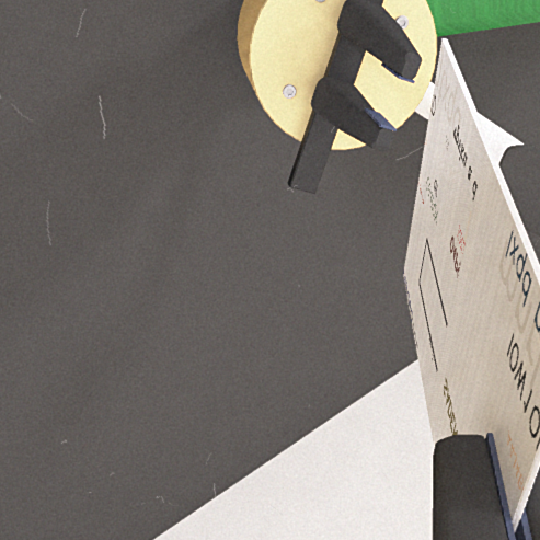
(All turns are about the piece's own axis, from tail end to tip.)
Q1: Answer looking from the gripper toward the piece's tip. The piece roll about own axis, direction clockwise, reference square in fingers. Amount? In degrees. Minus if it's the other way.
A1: 3
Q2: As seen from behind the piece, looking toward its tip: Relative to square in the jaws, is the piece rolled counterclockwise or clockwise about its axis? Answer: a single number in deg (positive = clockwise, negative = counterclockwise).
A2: 3
